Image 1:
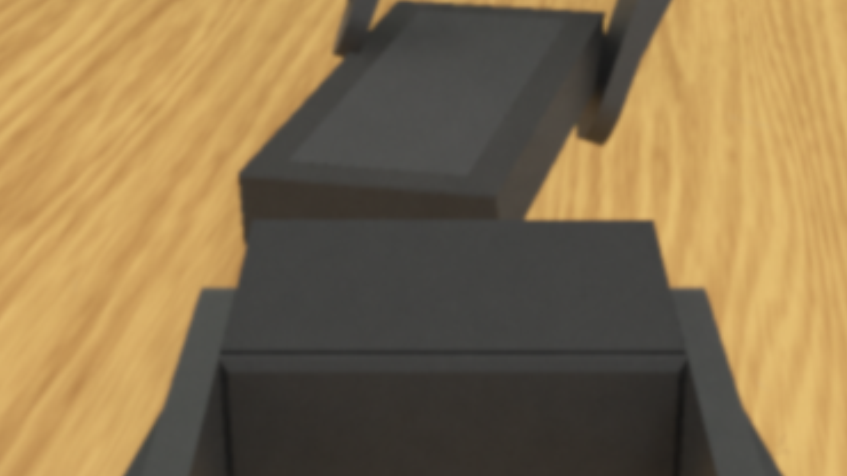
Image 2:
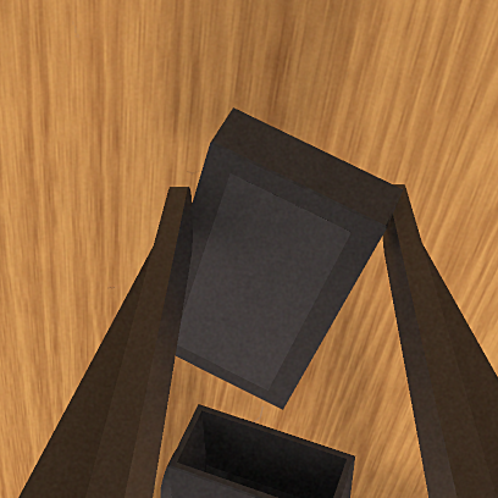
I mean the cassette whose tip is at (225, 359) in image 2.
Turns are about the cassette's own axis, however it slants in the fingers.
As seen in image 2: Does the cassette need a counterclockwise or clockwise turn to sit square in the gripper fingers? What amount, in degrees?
23° counterclockwise
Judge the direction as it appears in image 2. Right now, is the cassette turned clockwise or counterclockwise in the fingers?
clockwise
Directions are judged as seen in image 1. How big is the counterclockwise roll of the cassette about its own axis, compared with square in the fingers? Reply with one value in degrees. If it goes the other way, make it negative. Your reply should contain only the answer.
23
